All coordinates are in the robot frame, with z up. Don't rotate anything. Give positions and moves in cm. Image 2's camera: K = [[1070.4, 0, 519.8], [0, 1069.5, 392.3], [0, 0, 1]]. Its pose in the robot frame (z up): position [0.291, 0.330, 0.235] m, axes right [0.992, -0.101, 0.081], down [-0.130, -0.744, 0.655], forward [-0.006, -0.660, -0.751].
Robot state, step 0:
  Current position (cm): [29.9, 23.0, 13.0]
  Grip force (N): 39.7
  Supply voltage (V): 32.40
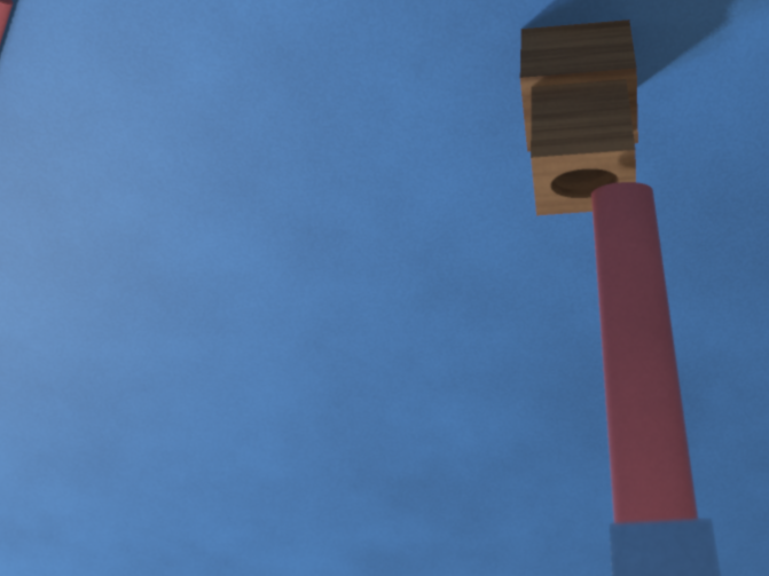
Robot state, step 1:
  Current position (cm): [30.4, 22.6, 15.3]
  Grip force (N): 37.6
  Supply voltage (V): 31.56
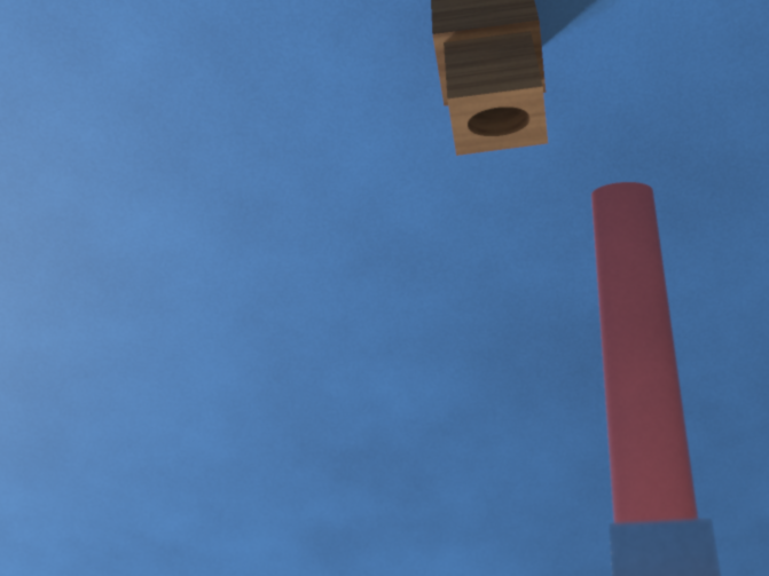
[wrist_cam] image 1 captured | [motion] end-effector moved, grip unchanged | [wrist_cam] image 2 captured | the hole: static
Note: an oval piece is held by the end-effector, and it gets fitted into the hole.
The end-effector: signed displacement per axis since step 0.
[0.5, -0.4, 2.3]
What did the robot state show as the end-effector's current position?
[30.4, 22.6, 15.3]
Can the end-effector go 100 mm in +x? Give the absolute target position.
[40.4, 22.6, 15.3]
